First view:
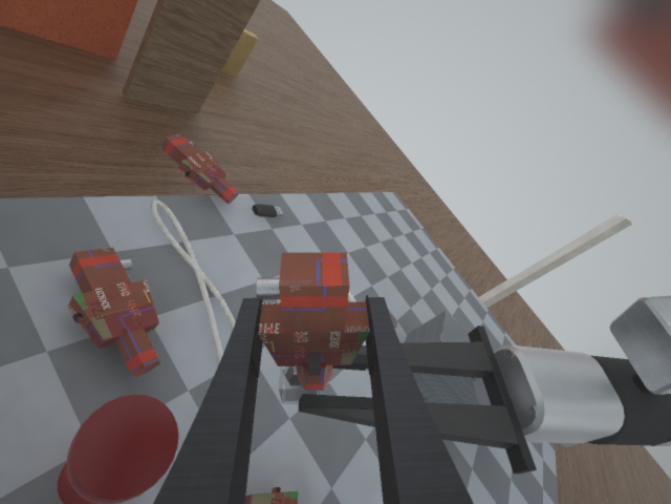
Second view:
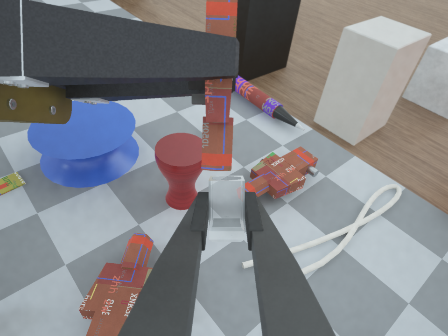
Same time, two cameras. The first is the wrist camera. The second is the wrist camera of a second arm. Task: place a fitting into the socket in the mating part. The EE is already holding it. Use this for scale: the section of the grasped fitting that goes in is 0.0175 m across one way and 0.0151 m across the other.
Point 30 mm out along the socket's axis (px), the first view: (297, 344)

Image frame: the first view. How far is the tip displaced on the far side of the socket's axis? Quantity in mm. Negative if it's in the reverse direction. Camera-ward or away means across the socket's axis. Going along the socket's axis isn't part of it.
-5.6

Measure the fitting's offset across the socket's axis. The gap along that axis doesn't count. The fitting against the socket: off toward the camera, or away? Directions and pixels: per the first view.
toward the camera
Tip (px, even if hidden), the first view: (314, 376)
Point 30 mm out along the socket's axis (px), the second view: (226, 121)
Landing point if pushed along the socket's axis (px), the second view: (216, 180)
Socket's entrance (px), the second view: (226, 178)
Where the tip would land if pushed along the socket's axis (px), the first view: (314, 380)
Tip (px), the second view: (216, 169)
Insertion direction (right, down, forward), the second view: [0.00, 0.99, 0.10]

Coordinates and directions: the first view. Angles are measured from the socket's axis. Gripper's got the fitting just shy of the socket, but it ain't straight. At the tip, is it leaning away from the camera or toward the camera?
Toward

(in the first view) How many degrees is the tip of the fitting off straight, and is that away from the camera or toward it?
2.2°, toward the camera
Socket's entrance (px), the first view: (299, 370)
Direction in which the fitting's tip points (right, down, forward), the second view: [-0.04, 0.99, 0.10]
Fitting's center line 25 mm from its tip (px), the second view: (218, 120)
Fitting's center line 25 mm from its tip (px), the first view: (314, 353)

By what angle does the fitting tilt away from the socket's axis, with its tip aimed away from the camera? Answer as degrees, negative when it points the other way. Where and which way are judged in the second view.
0.0
